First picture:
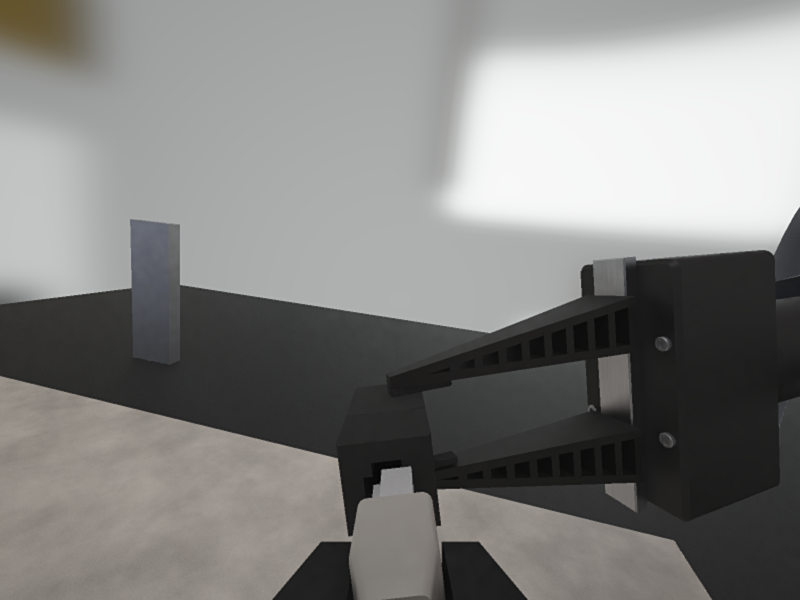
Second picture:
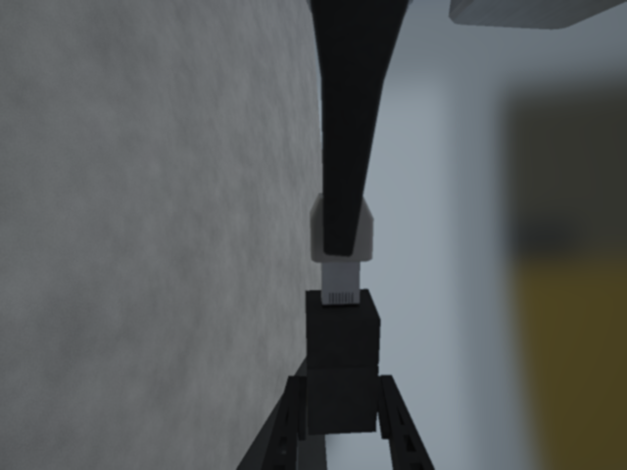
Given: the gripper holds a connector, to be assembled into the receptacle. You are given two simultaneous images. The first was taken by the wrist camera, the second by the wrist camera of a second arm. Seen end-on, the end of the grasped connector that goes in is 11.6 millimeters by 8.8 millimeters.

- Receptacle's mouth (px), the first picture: (389, 486)
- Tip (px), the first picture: (399, 492)
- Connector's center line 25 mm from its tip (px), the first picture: (399, 586)
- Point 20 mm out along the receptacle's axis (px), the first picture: (386, 551)
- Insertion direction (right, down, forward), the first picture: [-0.01, -0.07, 1.00]
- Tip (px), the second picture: (339, 299)
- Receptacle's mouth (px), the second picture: (340, 302)
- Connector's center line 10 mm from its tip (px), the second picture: (340, 270)
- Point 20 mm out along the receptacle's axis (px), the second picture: (340, 244)
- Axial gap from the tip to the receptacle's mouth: 2.3 mm
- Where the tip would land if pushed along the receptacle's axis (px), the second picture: (339, 306)
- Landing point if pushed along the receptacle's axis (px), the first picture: (399, 486)

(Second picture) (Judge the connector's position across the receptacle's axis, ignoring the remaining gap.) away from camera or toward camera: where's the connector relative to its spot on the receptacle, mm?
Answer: toward camera, 2.4 mm

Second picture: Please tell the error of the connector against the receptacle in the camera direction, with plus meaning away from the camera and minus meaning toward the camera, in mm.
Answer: -2.4 mm

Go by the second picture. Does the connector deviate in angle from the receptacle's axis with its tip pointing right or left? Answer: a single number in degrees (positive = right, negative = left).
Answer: 0
